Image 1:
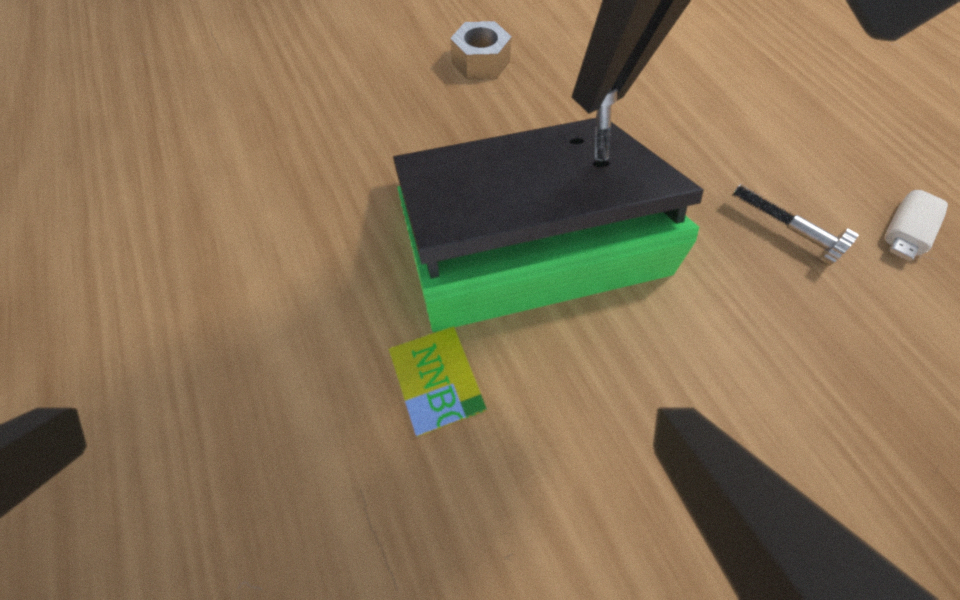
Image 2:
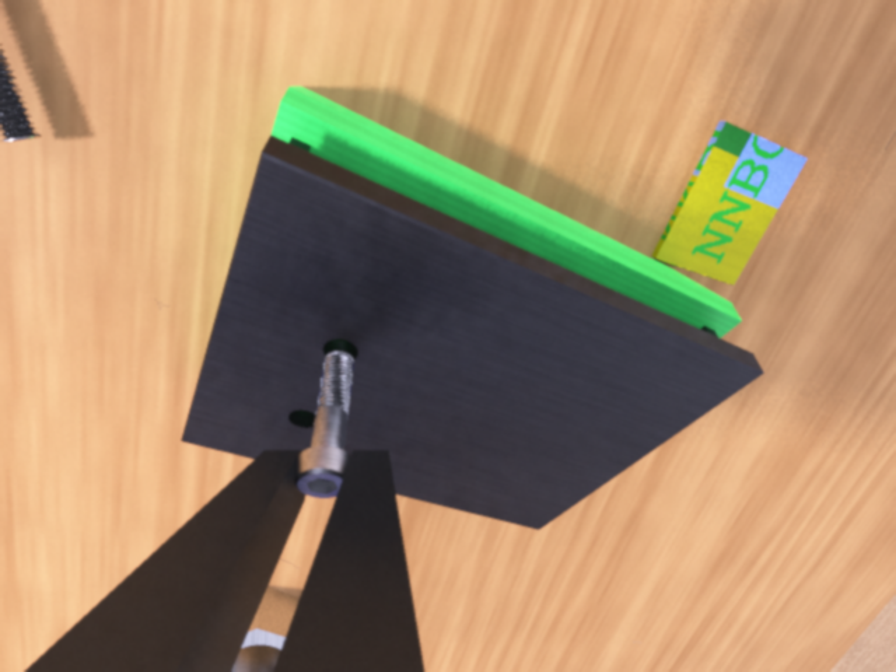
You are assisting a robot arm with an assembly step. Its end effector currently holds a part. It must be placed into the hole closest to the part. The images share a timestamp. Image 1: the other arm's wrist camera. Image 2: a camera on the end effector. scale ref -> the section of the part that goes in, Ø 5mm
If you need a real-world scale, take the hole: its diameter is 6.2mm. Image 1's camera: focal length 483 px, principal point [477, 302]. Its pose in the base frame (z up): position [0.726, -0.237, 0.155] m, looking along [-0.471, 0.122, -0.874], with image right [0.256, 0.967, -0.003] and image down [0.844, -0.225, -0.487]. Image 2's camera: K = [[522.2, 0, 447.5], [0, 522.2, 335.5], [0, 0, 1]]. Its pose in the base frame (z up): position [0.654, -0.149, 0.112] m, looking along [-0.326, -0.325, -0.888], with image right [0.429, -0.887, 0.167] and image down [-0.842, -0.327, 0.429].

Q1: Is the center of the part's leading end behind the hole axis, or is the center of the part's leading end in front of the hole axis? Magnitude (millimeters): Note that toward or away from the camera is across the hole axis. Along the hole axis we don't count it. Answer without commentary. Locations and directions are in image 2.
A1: in front, 0.2 mm

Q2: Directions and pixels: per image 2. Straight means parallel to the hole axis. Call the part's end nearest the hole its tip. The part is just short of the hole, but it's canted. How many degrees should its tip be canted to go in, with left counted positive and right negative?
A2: -3°
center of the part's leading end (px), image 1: [601, 157]
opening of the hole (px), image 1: [601, 163]
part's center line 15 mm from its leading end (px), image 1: [603, 115]
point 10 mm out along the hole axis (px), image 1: [603, 136]
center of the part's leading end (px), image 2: [339, 360]
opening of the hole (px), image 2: [340, 351]
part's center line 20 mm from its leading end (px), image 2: [325, 462]
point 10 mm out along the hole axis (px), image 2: [331, 396]
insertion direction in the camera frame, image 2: [0.00, -0.70, 0.71]
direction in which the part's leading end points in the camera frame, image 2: [-0.05, -0.70, 0.71]
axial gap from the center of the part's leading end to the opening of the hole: 2.3 mm
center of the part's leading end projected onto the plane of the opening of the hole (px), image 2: [341, 350]
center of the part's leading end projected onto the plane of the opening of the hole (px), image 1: [601, 164]

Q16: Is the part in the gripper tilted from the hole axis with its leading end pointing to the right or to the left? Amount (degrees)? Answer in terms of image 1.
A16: right, 1°
